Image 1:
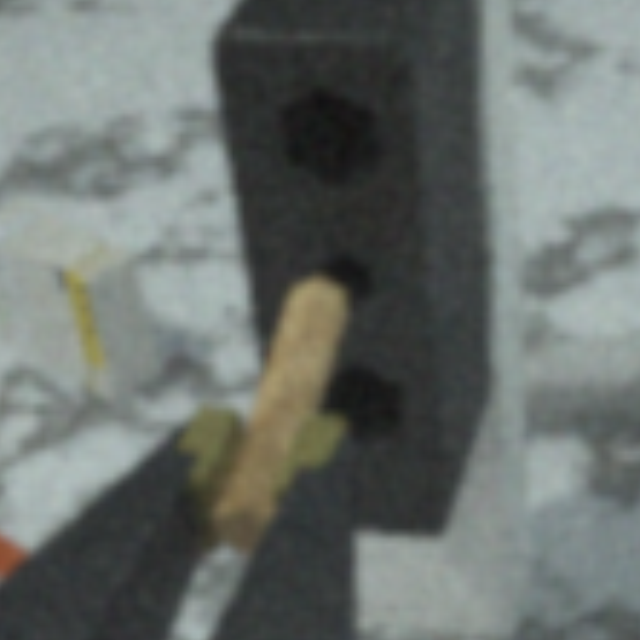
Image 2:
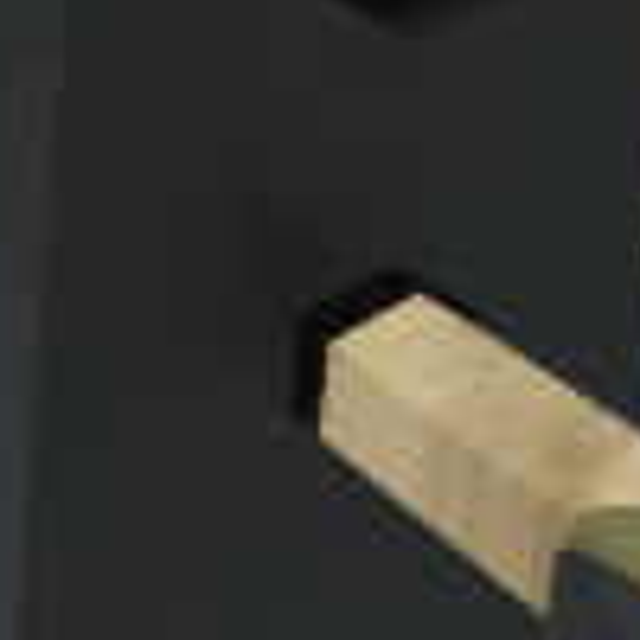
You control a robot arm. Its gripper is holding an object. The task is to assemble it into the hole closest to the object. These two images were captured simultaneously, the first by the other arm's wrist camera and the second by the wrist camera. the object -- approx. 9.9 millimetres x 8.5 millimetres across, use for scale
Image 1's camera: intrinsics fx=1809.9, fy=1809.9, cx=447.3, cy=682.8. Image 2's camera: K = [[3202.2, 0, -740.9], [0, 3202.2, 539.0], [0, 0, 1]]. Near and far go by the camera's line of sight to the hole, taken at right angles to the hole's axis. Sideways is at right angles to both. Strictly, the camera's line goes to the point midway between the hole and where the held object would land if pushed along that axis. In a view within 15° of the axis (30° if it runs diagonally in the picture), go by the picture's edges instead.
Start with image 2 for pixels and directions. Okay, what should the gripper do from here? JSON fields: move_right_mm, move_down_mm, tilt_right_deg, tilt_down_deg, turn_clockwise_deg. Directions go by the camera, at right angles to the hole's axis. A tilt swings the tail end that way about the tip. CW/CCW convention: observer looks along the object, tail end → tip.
{"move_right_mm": 2.2, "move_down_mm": 1.6, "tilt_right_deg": -4, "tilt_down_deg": 0, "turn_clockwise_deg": -1}
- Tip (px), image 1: (319,302)
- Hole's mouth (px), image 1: (346,280)
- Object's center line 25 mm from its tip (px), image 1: (290,391)
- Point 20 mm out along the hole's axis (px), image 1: (316,347)
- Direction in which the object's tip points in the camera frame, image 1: [0.14, -0.72, 0.68]
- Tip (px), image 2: (406,388)
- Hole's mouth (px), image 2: (384,364)
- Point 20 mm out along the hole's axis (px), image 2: (521,483)
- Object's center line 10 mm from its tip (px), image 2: (492,449)
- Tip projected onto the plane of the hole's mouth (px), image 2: (346,335)
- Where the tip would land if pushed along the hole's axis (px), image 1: (333,271)
